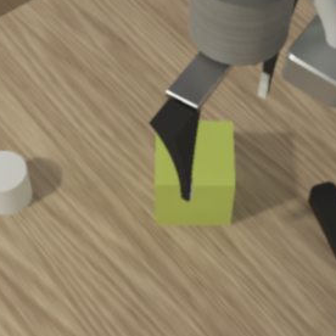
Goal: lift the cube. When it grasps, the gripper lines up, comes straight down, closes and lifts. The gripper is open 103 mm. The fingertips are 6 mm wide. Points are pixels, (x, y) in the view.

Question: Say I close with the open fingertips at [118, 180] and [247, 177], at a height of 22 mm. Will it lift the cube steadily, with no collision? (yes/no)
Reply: yes
